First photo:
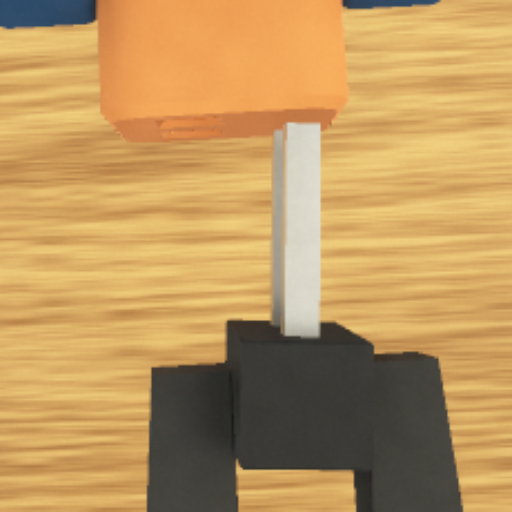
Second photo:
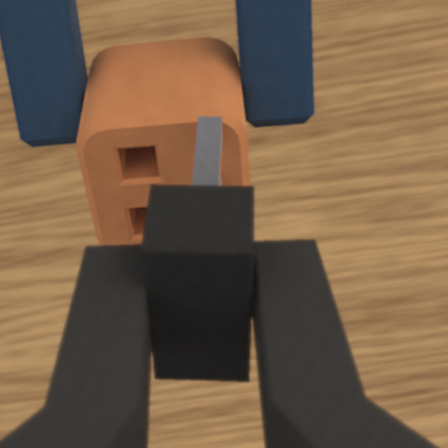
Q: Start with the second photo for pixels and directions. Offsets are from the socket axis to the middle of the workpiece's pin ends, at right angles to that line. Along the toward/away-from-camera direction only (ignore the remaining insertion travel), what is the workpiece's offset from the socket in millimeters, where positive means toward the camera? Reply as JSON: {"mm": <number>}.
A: {"mm": 8.5}
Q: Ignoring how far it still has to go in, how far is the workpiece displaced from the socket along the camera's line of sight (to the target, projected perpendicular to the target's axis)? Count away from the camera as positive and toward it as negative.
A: -8.5 mm
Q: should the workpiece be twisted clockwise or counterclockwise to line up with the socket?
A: counterclockwise
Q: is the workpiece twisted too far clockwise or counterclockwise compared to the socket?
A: clockwise
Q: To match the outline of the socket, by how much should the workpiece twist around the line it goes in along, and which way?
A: Anticlockwise, 3.8°.
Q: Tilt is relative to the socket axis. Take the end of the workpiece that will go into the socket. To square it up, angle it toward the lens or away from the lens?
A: Away from the lens
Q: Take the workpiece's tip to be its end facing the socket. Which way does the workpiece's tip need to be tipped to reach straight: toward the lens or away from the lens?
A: Away from the lens, by 2.9°.
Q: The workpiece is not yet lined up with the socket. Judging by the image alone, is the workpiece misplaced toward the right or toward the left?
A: Toward the right
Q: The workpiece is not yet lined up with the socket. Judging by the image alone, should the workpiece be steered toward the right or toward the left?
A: Toward the left
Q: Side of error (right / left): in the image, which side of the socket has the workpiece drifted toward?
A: Right
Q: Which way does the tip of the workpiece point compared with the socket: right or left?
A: Right
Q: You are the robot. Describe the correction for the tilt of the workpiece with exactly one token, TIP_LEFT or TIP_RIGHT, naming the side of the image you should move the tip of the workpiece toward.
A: TIP_LEFT
